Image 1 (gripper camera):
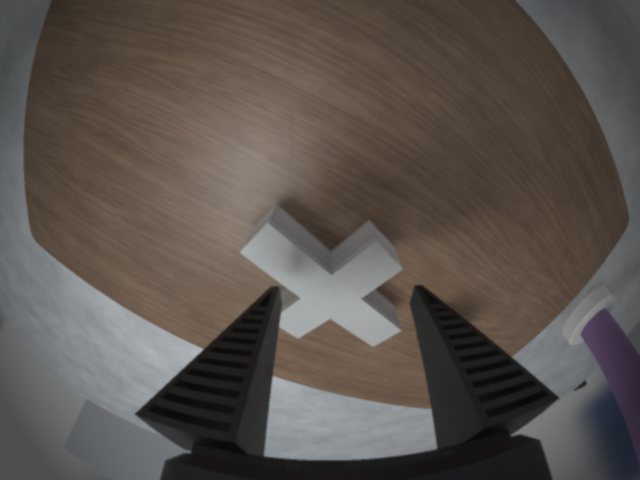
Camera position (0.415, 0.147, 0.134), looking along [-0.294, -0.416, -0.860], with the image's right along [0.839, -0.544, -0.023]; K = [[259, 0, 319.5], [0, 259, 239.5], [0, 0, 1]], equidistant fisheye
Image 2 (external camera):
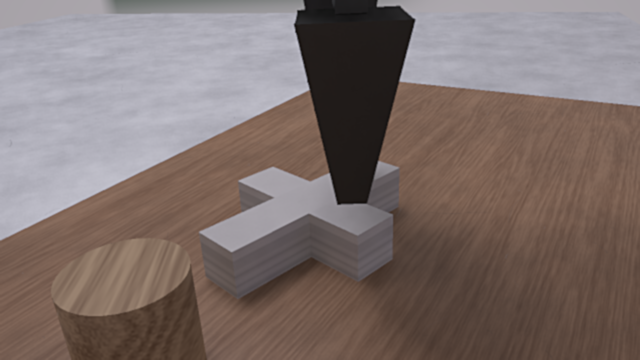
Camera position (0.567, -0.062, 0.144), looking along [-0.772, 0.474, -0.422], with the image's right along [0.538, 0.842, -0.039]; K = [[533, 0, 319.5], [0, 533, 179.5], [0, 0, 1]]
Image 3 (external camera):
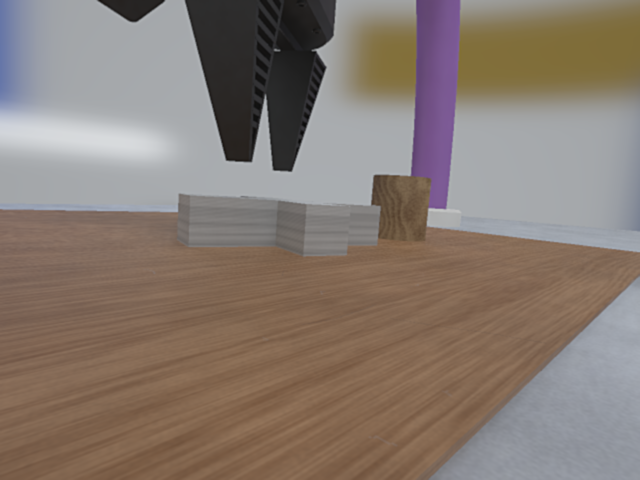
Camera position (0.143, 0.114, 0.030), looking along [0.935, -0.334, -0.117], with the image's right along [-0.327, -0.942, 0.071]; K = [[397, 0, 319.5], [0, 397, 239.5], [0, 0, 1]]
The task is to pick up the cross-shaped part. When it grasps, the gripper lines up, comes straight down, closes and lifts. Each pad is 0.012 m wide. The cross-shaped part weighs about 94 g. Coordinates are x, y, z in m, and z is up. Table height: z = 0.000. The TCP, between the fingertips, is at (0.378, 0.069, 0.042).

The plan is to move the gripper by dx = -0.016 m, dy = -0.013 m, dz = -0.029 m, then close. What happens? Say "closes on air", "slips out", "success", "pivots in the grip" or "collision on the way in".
success

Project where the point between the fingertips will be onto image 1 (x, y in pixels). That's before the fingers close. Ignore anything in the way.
(332, 287)

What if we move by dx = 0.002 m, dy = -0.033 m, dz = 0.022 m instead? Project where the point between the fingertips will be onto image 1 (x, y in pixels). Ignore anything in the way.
(385, 363)

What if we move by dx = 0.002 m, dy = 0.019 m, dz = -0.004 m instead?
(331, 263)

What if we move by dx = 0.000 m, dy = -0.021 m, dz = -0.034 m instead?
(360, 279)

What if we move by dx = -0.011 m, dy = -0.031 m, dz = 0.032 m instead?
(361, 386)

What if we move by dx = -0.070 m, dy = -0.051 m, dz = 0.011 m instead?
(293, 390)

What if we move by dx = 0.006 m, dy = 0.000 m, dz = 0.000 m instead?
(357, 291)
